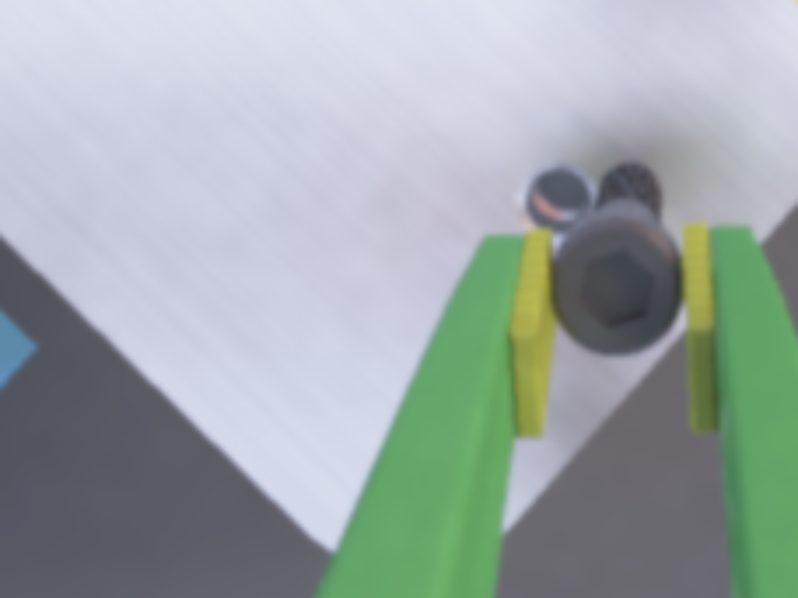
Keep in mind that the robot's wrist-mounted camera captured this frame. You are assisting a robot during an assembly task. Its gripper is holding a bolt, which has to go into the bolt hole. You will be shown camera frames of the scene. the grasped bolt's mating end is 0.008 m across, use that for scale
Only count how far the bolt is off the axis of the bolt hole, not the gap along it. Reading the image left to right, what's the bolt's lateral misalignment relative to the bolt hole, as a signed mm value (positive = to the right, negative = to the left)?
+8.9 mm
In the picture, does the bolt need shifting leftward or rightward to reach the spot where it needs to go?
It needs shifting leftward.
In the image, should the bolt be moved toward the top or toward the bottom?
Bottom
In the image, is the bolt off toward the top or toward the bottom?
Top
